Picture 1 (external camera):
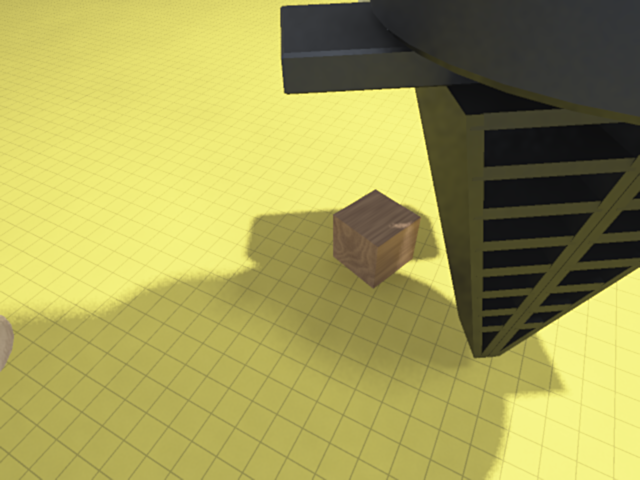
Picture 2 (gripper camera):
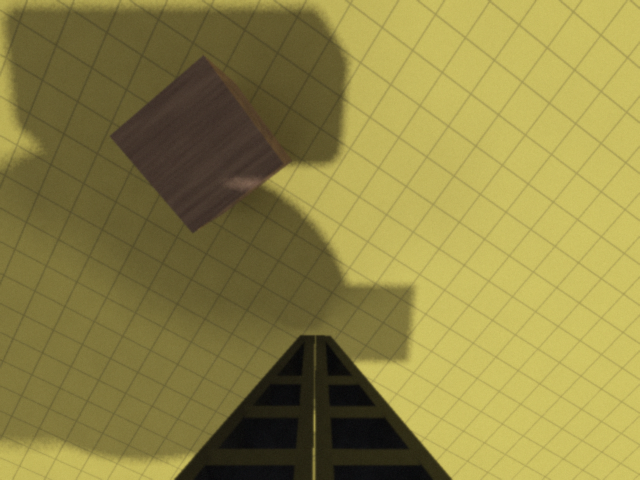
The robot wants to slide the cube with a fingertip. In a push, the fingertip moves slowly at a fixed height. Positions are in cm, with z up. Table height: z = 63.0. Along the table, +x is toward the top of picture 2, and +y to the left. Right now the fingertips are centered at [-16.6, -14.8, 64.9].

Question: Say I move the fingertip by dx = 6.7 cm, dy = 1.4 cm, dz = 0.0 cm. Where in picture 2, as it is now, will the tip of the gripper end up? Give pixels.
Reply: [249, 98]

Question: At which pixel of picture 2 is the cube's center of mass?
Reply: [215, 150]

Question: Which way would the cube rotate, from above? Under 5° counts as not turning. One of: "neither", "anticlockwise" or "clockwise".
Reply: anticlockwise

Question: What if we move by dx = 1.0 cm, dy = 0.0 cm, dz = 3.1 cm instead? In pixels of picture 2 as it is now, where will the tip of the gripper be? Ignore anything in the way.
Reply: [313, 418]
